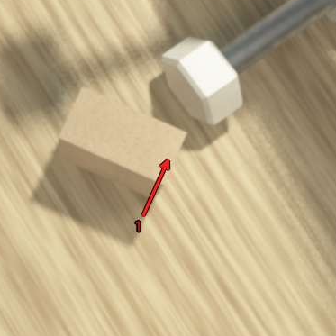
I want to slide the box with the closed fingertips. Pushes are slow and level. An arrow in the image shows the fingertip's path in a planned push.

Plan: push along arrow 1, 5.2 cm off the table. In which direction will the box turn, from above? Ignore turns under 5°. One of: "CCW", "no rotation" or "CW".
CCW
